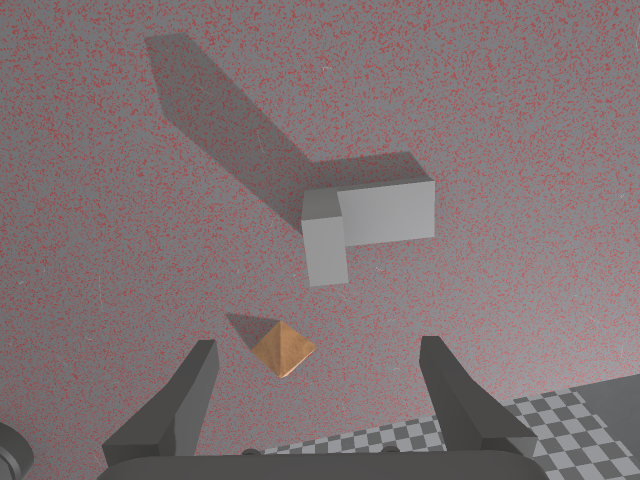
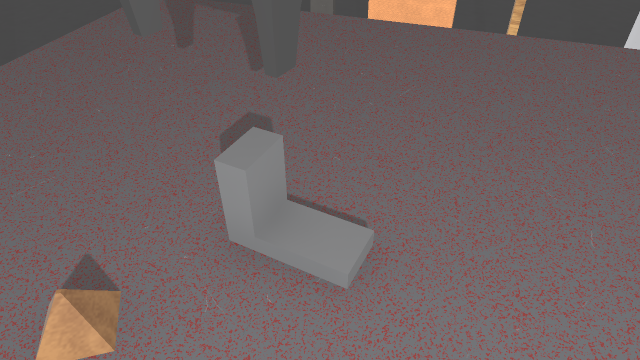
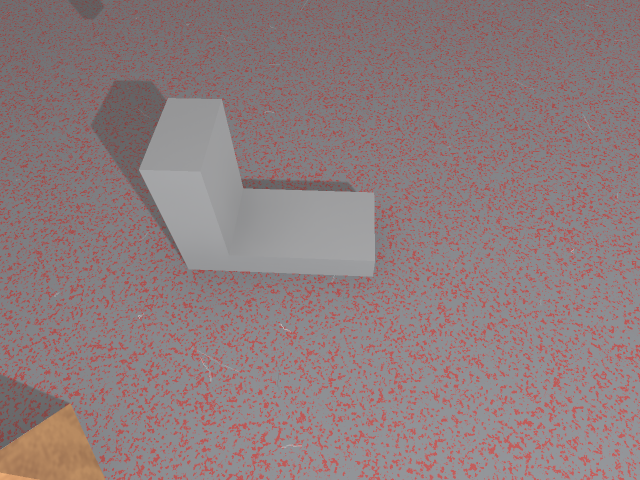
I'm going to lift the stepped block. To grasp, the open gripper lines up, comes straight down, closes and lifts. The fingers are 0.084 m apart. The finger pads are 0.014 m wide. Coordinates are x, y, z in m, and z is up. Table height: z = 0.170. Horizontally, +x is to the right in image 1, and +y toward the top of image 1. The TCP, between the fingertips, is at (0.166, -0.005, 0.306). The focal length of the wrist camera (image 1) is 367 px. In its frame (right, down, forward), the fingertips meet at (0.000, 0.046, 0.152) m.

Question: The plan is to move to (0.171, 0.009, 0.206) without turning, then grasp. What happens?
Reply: It's held firmly, and lifts cleanly.

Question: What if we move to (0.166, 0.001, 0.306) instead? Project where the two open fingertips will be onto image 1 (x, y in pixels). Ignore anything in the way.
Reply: (216, 340) and (421, 337)

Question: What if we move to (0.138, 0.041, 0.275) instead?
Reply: (162, 223) and (349, 221)

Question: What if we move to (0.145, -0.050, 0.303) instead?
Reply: (183, 427) and (363, 423)

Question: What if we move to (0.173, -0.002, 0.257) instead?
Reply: (253, 288) and (409, 286)

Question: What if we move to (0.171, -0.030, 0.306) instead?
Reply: (233, 400) and (423, 396)

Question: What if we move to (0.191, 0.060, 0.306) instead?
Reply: (268, 201) and (507, 198)

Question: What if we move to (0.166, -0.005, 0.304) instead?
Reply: (217, 349) and (417, 345)

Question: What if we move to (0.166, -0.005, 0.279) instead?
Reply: (231, 316) and (405, 314)
